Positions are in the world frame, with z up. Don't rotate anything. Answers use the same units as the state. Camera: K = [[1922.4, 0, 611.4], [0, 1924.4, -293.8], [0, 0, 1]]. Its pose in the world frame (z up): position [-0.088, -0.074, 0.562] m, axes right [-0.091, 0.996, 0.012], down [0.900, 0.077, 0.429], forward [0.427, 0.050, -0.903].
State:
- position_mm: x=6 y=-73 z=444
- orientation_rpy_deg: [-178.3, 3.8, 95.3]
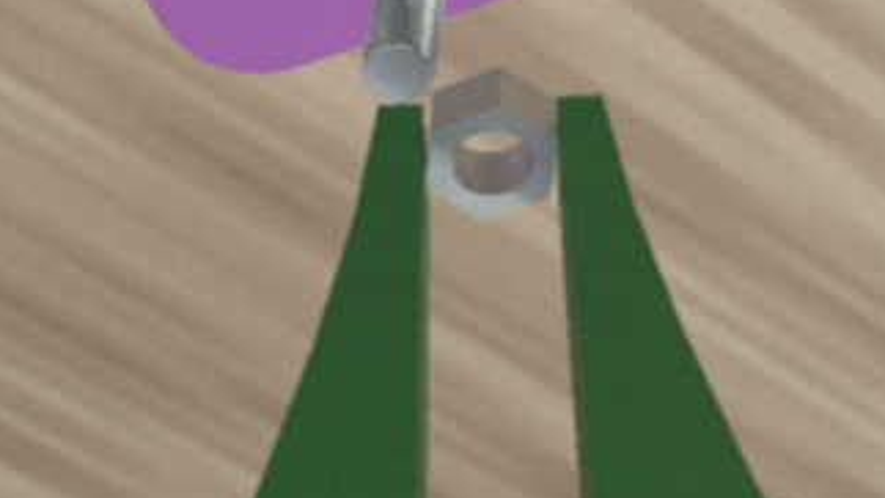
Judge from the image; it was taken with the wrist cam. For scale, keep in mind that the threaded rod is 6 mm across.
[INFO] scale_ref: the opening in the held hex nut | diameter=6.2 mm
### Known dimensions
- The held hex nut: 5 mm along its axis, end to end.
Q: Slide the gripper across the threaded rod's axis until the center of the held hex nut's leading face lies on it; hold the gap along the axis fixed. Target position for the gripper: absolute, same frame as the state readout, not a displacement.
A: x=5 y=-81 z=444
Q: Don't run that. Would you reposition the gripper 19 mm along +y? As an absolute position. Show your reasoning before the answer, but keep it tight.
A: Now at x=6 y=-73 z=444
Move by x=0 y=19 z=0
x: 6 + 0 = 6
y: -73 + 19 = -54
z: 444 + 0 = 444
So: x=6 y=-54 z=444
